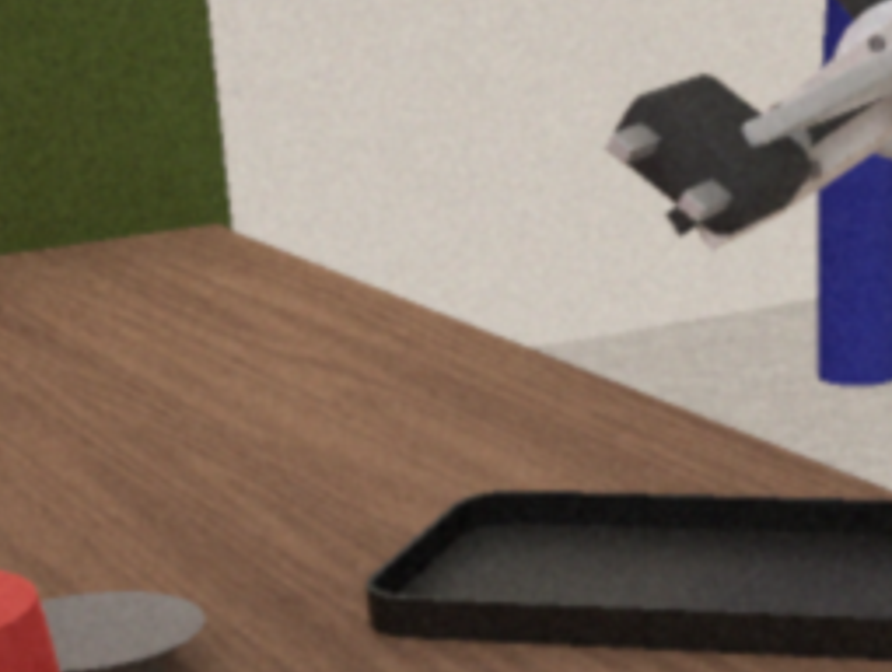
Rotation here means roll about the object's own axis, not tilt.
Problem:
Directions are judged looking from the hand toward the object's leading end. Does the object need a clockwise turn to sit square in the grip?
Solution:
No
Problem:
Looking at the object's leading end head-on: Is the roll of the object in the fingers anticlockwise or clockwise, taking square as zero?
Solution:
Anticlockwise
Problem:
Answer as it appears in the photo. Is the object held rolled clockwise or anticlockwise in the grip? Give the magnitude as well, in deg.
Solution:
Anticlockwise, 21°
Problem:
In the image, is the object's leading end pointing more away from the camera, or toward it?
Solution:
Toward
